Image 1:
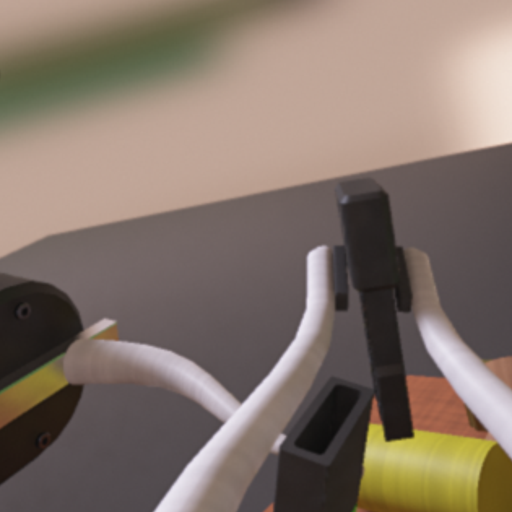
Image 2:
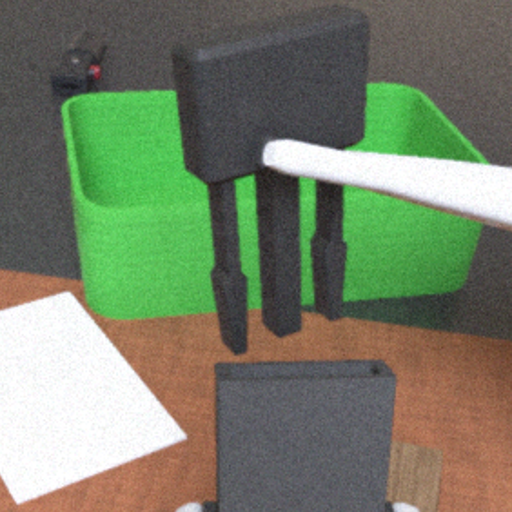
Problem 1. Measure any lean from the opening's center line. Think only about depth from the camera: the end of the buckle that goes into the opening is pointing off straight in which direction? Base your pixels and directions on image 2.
Away from the camera
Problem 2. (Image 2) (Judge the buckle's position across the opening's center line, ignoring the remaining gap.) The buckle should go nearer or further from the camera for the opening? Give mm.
Nearer, 11.8 mm.
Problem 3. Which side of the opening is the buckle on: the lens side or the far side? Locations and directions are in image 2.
the far side
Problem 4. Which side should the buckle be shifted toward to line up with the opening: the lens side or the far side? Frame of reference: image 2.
the lens side
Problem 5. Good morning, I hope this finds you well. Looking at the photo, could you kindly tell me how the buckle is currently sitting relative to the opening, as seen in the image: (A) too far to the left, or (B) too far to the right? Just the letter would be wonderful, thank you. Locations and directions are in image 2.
A
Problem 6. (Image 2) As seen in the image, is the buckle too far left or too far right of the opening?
Too far left
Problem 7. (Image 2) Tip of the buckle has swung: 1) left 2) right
2
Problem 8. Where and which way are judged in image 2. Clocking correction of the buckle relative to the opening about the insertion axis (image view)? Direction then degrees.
CW 23.4 deg
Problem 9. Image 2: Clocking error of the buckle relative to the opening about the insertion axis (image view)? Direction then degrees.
CCW 23.4 deg
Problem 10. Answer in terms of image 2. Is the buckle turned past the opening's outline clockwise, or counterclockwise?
counterclockwise
